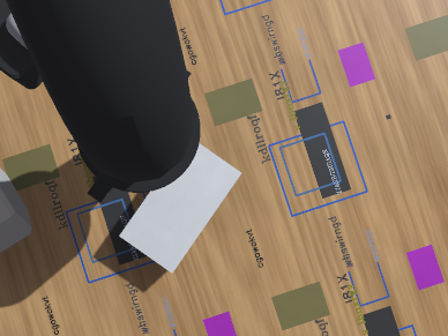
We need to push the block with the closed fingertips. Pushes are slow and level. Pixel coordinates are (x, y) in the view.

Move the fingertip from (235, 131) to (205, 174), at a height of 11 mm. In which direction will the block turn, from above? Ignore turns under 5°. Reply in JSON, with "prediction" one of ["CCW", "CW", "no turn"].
{"prediction": "no turn"}
